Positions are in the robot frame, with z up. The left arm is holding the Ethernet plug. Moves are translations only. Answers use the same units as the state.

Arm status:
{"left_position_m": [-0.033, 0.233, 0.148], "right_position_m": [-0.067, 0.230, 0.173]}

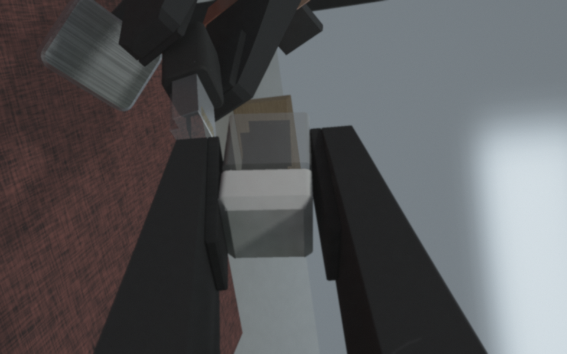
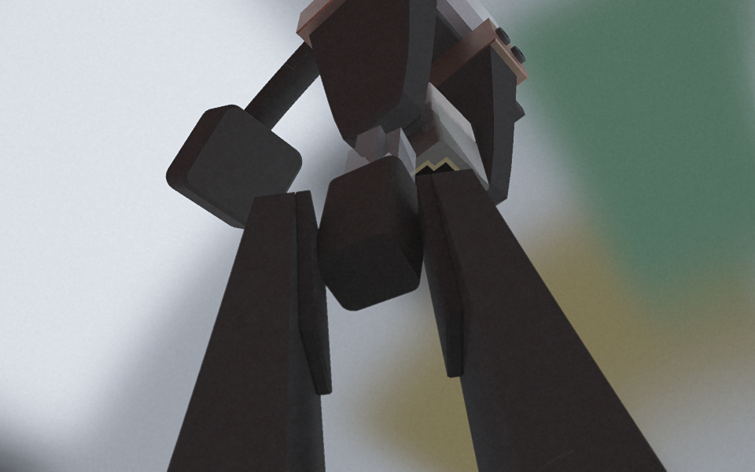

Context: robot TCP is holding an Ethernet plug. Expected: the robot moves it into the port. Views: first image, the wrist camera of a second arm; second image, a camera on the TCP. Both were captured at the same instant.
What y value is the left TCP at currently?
0.233
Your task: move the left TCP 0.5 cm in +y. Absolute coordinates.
[-0.033, 0.238, 0.148]
